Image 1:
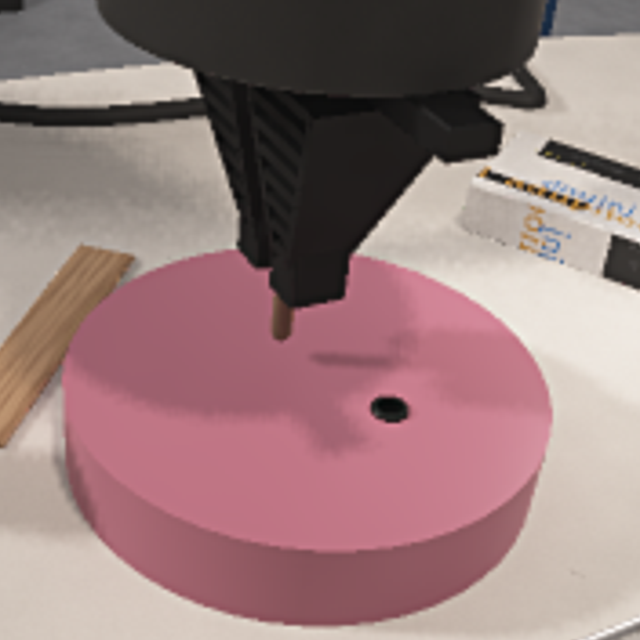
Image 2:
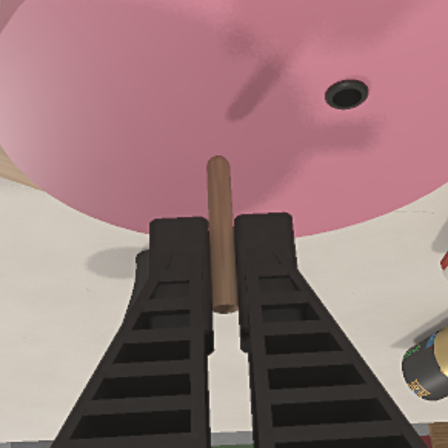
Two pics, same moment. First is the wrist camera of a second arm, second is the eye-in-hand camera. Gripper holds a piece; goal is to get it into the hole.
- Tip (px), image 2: [217, 157]
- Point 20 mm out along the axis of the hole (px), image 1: [405, 322]
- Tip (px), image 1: [280, 338]
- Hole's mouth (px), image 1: [390, 406]
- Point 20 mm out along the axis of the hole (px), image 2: [364, 194]
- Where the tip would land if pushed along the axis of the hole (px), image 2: [217, 143]
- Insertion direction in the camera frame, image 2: [-0.06, -0.85, 0.52]
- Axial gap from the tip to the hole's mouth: 3.2 mm
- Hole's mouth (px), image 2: [347, 97]
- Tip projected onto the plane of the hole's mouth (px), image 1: [279, 351]
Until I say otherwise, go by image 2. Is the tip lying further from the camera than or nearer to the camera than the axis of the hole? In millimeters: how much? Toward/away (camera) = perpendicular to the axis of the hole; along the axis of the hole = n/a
Further, 9.5 mm
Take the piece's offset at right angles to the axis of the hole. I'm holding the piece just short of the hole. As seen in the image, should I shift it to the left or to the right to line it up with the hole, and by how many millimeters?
To the right, 24.9 mm
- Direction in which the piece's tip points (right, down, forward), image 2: [-0.06, -0.85, 0.52]
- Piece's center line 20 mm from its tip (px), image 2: [222, 252]
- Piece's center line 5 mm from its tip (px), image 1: [282, 318]
